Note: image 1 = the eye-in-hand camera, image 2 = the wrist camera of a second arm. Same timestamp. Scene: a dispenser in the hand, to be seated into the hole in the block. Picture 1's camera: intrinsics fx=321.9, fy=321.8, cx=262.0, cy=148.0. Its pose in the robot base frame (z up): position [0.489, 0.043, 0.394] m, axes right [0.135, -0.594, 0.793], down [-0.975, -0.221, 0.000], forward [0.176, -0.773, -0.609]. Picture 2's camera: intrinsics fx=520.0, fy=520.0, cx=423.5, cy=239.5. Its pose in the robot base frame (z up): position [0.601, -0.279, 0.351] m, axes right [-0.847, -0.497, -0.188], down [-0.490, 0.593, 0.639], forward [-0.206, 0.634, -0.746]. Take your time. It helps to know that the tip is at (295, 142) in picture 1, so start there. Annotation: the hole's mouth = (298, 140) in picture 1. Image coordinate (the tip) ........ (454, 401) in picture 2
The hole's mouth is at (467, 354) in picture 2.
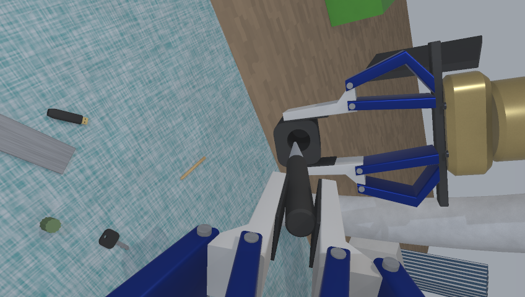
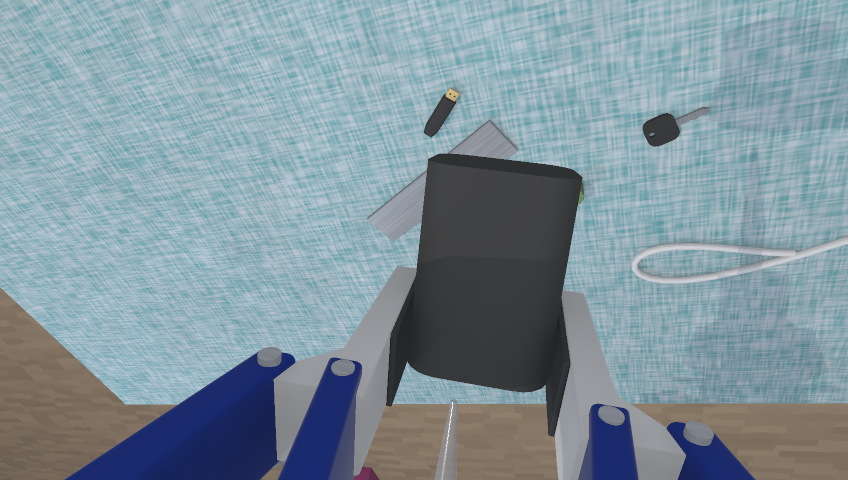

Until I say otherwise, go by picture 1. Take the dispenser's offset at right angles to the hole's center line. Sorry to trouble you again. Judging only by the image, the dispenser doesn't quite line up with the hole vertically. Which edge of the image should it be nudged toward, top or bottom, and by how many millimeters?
Bottom, 1.8 mm

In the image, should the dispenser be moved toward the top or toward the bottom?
Bottom

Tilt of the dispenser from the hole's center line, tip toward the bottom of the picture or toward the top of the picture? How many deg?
1° up

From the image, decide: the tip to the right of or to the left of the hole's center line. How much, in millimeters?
1.9 mm left

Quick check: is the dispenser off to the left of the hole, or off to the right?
It's off to the left.

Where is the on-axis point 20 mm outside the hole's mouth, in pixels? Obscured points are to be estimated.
(297, 146)

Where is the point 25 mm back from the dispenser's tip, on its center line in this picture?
(295, 152)

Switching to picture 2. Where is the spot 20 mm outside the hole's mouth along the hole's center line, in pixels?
(459, 417)

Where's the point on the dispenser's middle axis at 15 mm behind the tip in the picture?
(449, 448)

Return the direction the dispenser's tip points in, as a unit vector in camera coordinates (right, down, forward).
[0.09, -0.98, -0.16]

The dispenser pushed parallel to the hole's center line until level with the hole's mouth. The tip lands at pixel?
(460, 351)

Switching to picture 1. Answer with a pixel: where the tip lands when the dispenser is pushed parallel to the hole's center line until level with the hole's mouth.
(296, 138)
